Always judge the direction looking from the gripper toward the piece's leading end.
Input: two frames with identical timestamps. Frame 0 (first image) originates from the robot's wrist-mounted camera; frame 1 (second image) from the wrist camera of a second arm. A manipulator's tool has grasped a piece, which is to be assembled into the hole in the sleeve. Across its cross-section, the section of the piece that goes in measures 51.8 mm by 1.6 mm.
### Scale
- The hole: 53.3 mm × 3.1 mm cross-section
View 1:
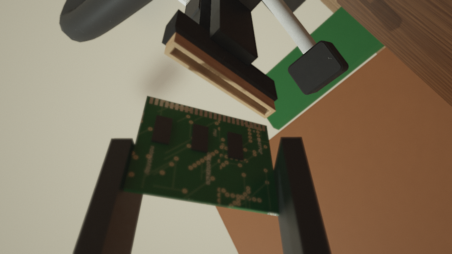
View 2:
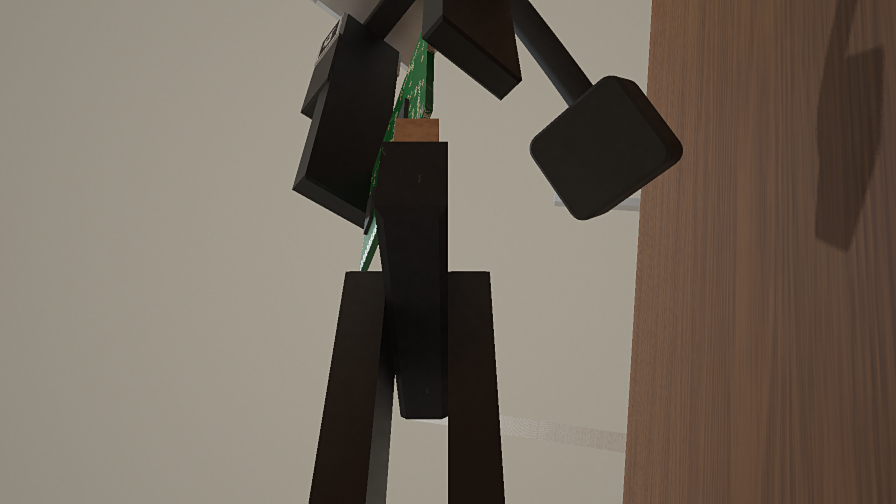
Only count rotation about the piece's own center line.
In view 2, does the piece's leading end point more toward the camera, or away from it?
Toward

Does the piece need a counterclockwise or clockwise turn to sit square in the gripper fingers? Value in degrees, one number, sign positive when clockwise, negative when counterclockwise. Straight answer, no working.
-20.0
